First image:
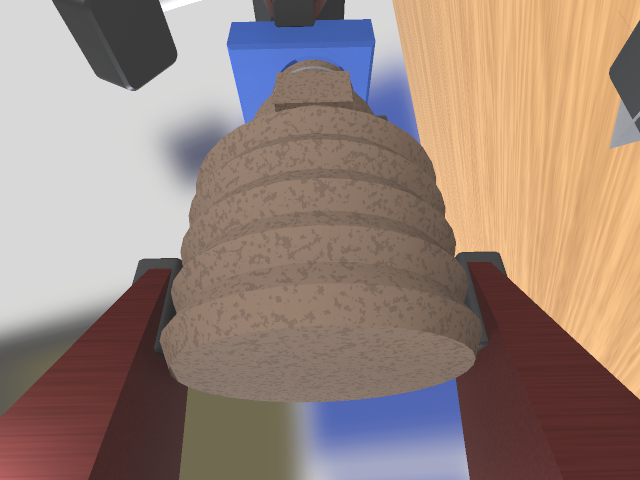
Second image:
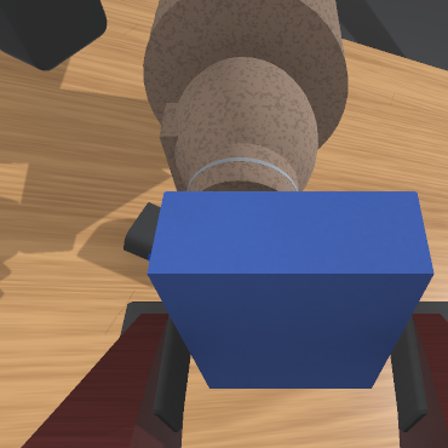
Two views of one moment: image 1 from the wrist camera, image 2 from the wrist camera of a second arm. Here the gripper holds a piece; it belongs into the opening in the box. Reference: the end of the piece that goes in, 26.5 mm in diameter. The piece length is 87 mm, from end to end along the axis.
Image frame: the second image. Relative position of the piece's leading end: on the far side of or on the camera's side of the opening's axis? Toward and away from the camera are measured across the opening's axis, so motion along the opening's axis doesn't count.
far side
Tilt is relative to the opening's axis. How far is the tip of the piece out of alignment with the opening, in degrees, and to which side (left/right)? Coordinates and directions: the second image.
2 degrees, right
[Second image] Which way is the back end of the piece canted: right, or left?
It's canted left.
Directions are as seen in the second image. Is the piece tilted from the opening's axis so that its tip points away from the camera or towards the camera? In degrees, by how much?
towards, 1°
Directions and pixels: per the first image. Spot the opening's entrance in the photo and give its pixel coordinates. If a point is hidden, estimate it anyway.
[313, 92]
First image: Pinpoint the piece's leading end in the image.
[313, 97]
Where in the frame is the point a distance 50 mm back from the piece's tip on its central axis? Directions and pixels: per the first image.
[317, 219]
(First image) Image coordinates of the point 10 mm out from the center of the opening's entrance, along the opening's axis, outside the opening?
[313, 109]
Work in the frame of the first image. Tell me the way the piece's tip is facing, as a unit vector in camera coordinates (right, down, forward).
[-0.03, -0.83, 0.56]
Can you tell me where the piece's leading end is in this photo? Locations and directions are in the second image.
[243, 220]
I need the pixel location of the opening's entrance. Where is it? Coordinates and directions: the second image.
[284, 283]
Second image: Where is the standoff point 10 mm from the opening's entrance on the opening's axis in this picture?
[284, 245]
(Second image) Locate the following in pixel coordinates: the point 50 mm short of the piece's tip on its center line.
[248, 89]
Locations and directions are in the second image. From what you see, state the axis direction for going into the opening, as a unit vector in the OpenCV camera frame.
[0.00, 0.86, -0.51]
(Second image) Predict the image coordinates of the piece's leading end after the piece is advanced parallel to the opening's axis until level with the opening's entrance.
[238, 283]
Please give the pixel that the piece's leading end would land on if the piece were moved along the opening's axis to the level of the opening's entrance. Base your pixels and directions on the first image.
[312, 67]
